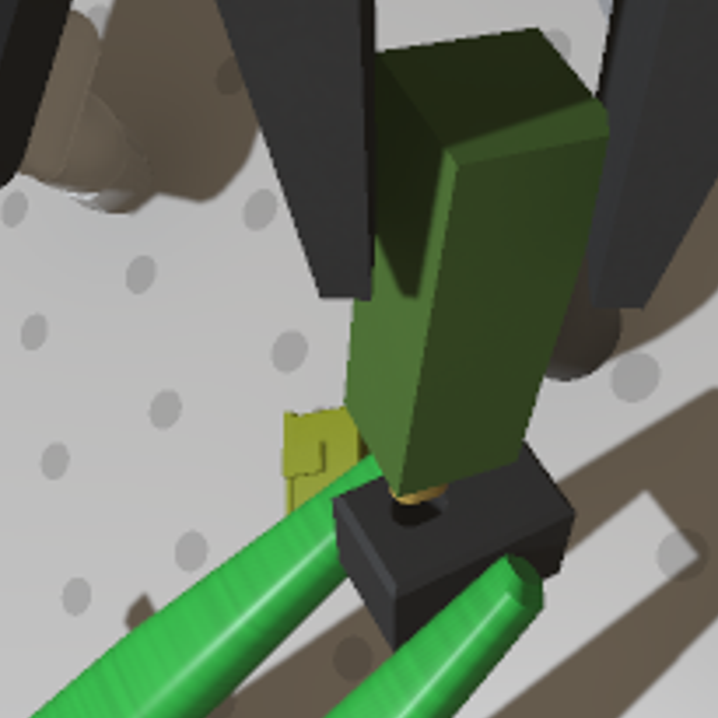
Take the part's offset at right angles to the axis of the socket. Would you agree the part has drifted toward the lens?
Yes
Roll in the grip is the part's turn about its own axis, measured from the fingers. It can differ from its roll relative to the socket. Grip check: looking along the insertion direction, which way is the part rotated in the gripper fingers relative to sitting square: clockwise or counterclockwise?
Counterclockwise
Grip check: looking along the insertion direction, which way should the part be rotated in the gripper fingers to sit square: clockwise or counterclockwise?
Clockwise
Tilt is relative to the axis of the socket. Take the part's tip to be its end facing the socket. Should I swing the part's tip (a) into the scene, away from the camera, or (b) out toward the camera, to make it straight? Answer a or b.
a
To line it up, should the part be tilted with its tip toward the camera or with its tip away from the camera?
Tilt it 5° with its tip away from the camera.
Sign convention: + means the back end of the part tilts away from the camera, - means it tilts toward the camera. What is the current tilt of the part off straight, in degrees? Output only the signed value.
+5
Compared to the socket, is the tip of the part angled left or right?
Left.
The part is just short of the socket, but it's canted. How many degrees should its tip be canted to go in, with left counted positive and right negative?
-7°
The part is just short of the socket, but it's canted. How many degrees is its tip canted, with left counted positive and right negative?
+7°
